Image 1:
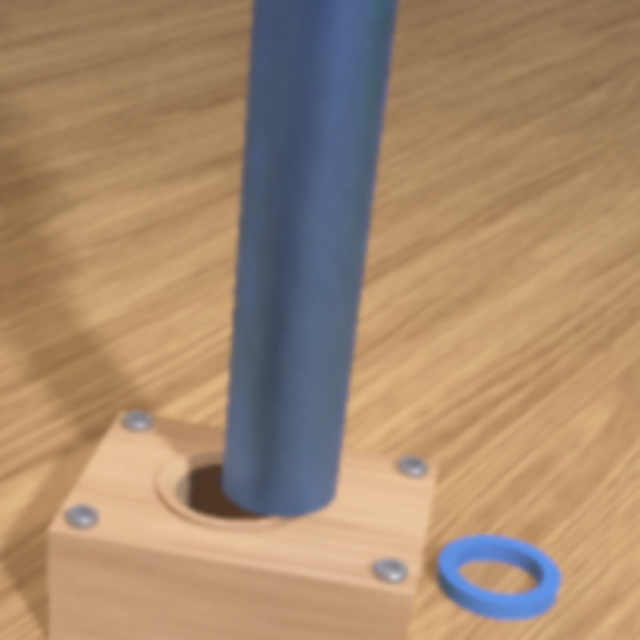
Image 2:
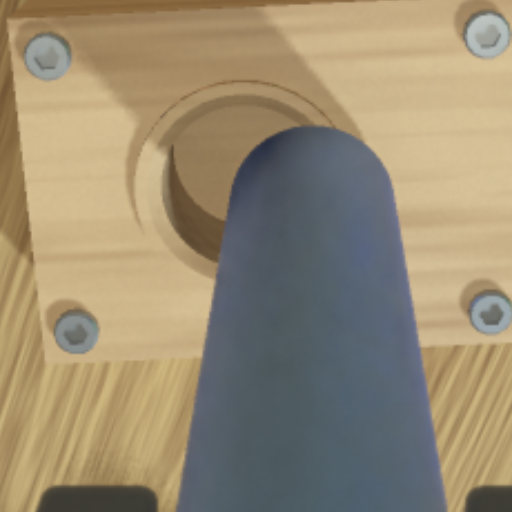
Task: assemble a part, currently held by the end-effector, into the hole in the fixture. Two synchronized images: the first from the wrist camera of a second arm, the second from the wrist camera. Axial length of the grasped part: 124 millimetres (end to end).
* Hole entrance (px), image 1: (234, 484)
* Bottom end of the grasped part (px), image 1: (279, 485)
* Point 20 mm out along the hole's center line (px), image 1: (240, 400)
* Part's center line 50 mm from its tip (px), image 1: (301, 258)
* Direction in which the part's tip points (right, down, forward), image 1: [-0.07, 0.80, 0.60]
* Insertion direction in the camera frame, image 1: [-0.07, 0.81, 0.59]
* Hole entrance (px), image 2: (244, 191)
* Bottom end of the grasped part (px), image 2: (312, 206)
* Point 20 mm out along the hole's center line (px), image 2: (239, 229)
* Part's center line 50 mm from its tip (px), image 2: (312, 326)
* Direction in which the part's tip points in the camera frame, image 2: [0.00, -0.35, 0.94]
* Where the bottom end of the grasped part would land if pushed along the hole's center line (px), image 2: (312, 201)
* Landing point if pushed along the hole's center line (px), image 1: (278, 496)
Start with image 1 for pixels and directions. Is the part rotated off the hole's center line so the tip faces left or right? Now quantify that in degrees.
Right, 0.3 degrees
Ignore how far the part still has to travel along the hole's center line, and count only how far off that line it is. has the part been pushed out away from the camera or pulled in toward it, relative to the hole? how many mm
pulled in toward the camera, 3.5 mm
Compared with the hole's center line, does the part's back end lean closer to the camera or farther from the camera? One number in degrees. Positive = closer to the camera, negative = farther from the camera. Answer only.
1.0
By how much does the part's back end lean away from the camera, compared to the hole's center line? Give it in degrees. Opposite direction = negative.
-1.0
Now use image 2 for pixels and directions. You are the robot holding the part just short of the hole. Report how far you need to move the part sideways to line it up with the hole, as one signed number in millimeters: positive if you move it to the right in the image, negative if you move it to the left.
-10.1 mm
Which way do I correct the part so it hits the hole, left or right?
left
